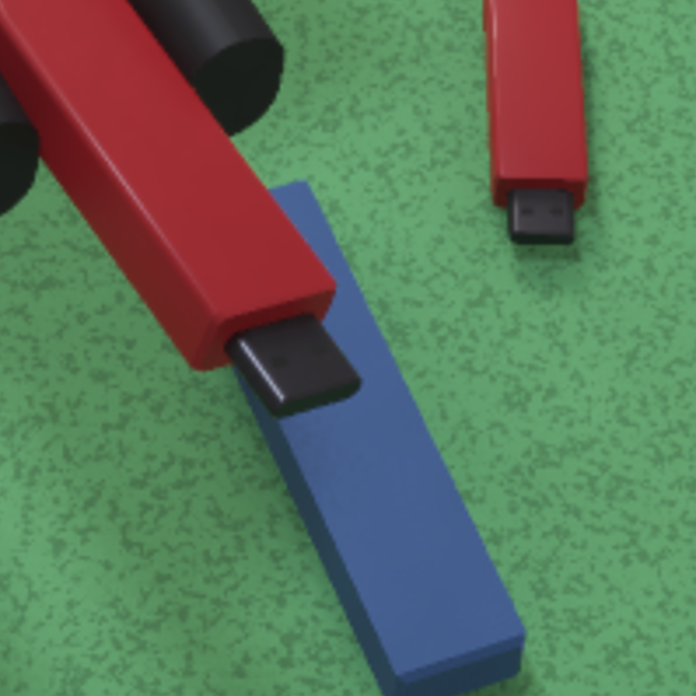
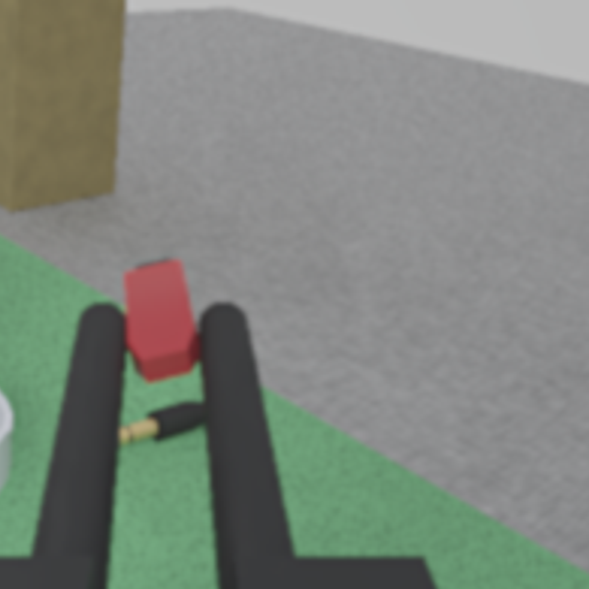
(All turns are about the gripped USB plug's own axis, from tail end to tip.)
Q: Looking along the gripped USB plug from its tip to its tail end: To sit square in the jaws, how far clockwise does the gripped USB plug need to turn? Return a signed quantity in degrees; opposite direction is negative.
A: -14
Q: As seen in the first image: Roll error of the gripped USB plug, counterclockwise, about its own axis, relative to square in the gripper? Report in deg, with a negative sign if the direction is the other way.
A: -14
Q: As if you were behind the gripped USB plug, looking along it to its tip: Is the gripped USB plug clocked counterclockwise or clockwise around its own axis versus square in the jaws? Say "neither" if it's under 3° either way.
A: Counterclockwise
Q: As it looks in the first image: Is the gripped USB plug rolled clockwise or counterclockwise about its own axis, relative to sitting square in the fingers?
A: Clockwise
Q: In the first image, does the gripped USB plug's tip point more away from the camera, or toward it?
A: Toward
